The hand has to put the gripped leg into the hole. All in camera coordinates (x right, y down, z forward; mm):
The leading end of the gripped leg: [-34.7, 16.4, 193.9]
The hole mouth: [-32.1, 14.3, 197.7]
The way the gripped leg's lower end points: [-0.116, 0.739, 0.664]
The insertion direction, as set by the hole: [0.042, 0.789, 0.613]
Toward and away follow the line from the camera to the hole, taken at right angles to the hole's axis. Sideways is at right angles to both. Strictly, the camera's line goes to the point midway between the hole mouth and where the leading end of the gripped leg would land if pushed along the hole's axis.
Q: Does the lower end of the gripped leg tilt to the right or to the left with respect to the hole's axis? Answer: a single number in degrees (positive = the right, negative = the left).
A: -8

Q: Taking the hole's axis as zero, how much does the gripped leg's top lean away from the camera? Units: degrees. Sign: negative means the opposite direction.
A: -6

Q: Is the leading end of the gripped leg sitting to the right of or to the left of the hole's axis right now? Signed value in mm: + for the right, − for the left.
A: -3.6

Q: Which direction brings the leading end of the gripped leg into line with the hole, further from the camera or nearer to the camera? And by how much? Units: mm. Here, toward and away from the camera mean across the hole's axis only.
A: Further, 3.5 mm
